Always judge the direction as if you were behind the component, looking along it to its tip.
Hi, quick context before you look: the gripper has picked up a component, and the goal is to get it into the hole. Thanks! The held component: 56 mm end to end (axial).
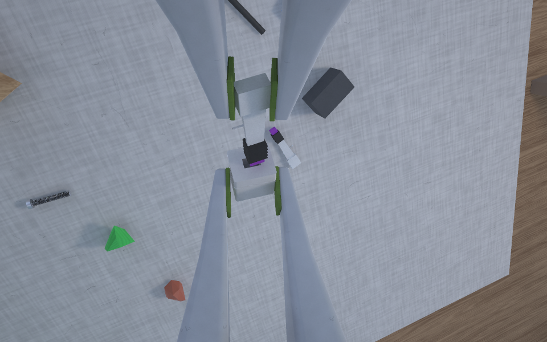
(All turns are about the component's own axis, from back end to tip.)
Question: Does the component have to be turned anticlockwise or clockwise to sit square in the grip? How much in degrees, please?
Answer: 21 deg clockwise
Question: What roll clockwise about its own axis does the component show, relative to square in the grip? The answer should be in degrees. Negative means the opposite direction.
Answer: -21
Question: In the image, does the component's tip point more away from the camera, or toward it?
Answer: Away
